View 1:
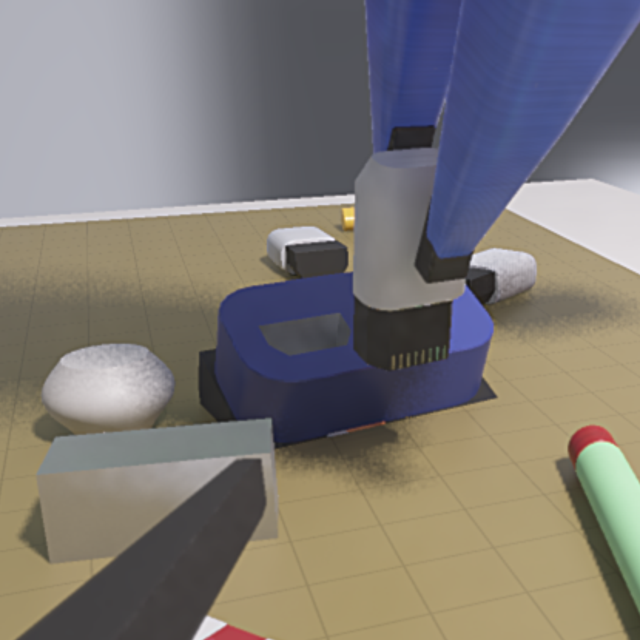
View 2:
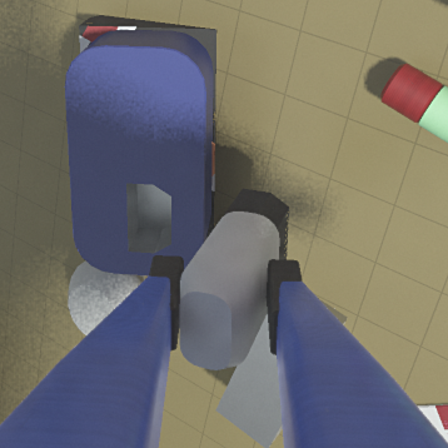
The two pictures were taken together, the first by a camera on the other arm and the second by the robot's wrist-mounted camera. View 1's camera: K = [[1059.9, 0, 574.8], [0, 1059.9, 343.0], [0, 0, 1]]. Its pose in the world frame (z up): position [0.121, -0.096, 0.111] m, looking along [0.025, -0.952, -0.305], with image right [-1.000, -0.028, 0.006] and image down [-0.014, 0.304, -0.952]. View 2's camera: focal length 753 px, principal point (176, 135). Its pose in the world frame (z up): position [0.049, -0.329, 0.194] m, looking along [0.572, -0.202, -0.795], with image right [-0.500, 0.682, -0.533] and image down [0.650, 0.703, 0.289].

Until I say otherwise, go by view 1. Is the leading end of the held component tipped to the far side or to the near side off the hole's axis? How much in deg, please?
11° to the near side
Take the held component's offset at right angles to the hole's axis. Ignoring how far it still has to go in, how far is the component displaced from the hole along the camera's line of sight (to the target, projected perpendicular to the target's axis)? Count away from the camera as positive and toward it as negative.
-26.2 mm
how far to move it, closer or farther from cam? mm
farther, 26.2 mm
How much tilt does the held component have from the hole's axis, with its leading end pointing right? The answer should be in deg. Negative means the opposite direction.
7
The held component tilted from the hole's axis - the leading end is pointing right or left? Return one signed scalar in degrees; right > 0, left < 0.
7
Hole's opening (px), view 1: (309, 334)
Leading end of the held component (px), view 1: (406, 353)
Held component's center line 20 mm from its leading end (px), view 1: (410, 277)
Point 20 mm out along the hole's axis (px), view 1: (316, 273)
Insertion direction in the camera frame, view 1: [-0.24, 0.76, 0.60]
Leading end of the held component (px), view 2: (264, 229)
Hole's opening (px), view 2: (149, 219)
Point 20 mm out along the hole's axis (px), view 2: (136, 251)
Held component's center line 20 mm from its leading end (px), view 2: (243, 265)
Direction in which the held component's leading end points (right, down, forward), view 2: [0.36, -0.33, 0.87]
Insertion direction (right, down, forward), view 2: [0.14, -0.34, 0.93]
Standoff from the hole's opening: 19.9 mm
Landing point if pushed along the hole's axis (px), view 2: (266, 198)
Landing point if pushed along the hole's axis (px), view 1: (395, 414)
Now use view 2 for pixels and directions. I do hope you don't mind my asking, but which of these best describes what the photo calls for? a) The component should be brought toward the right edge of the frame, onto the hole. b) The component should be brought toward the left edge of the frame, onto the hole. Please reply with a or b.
b
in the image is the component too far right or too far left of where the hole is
too far right
